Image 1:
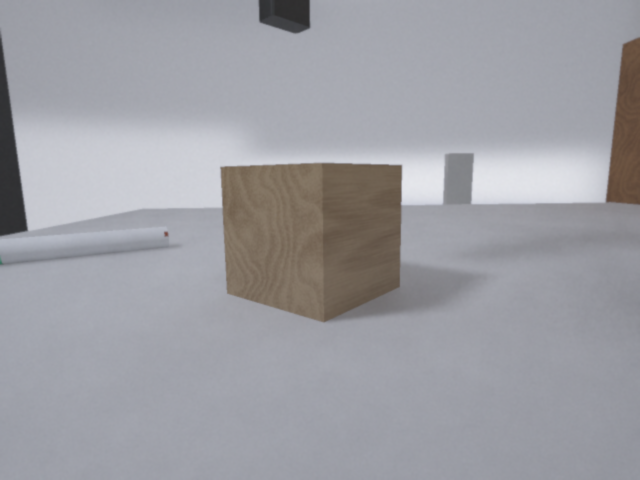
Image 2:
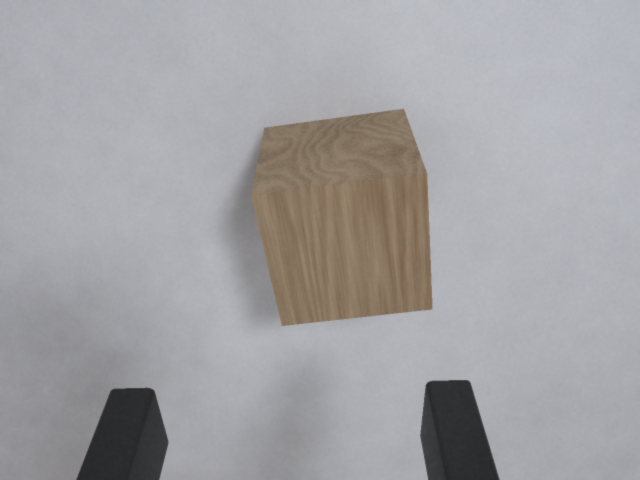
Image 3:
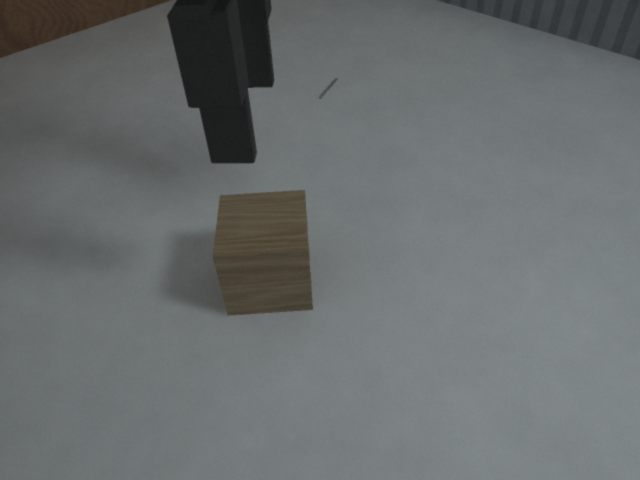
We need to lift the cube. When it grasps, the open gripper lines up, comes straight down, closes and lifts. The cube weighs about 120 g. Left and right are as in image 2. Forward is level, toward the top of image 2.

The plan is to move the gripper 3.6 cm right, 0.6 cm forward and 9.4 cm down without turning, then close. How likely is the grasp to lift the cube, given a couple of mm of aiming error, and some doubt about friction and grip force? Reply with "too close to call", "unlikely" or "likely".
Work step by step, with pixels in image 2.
Open fingertips: [303, 214] and [476, 210]
Their height above the table: 2.9 cm
Way in: a finger hits the cube at [296, 229].
Answer: unlikely

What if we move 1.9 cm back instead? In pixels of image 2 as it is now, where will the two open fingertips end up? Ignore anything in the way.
[172, 461] and [415, 455]

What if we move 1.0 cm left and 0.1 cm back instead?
[124, 421] and [383, 414]

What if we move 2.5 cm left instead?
[66, 417] and [327, 411]

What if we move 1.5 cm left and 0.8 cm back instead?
[110, 436] and [363, 430]

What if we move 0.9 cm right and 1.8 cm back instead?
[204, 459] and [448, 454]

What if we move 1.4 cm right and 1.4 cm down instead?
[222, 377] and [464, 371]

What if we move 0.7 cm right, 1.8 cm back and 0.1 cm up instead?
[196, 462] and [442, 456]

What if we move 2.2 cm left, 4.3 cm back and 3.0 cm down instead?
[137, 428] and [334, 423]
